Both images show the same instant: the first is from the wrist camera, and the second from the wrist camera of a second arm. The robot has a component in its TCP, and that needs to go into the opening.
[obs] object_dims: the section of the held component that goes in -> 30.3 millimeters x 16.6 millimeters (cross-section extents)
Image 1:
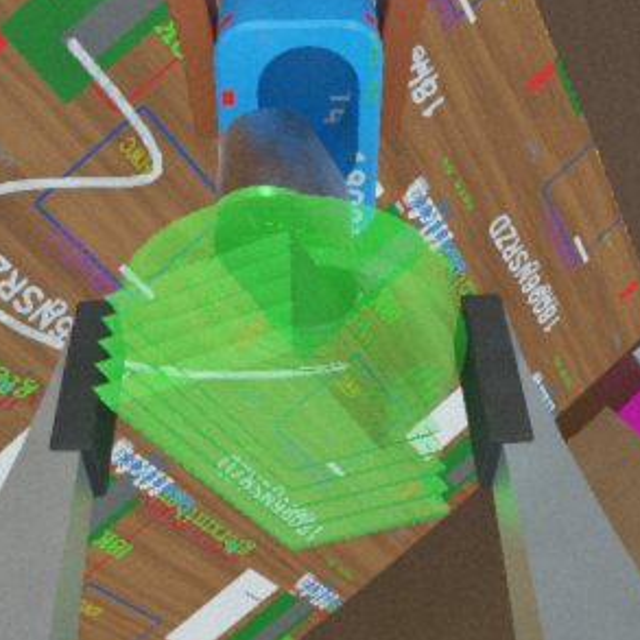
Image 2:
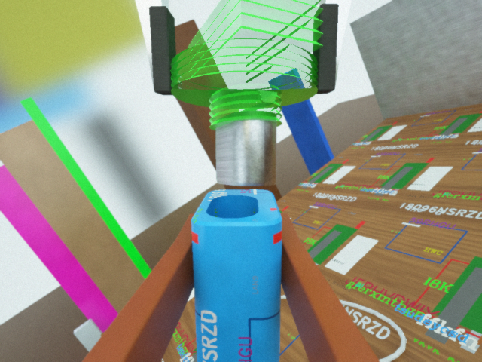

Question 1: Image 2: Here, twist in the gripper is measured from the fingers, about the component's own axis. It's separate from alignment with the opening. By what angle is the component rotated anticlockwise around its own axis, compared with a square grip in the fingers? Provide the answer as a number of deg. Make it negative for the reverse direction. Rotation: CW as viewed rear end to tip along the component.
26
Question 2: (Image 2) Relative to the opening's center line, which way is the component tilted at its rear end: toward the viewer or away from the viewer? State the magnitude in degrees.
8° away
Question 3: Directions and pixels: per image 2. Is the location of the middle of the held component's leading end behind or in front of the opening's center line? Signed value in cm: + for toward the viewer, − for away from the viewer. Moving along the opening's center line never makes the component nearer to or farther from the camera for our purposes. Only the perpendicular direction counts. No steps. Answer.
-0.4
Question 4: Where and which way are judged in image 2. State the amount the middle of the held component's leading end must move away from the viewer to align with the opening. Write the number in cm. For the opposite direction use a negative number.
-0.4
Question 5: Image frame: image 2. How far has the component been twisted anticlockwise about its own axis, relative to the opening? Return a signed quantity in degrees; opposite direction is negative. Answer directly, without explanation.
26
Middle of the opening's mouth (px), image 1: (308, 123)
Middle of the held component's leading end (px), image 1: (286, 166)
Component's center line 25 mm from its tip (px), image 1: (288, 276)
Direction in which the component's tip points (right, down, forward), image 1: [-0.03, -0.78, 0.63]
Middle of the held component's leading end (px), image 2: (244, 183)
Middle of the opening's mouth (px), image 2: (233, 205)
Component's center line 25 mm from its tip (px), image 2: (244, 116)
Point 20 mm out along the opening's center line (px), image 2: (232, 150)
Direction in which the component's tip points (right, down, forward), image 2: [0.01, 1.00, 0.04]
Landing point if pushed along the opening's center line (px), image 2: (245, 202)
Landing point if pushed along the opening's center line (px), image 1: (285, 144)
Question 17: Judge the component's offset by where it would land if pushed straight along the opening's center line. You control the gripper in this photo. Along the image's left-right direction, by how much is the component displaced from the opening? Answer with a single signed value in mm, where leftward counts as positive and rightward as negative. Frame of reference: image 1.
+4 mm
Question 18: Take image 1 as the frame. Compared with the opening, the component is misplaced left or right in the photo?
Left
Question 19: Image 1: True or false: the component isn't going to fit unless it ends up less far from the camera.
True
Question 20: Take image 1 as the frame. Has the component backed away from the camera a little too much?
Yes
